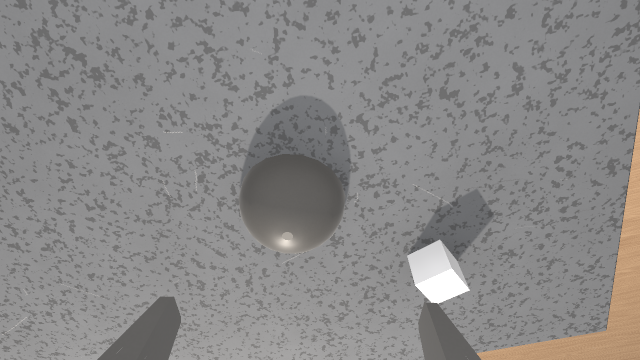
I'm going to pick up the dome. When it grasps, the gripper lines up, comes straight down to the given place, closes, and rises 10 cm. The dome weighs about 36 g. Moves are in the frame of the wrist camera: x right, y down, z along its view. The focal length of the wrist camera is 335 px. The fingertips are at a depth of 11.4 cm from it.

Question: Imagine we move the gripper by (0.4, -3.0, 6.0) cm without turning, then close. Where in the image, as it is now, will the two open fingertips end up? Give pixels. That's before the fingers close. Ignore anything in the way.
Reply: (233, 206) and (393, 209)

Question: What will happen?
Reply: It slips out of the fingers as they lift.
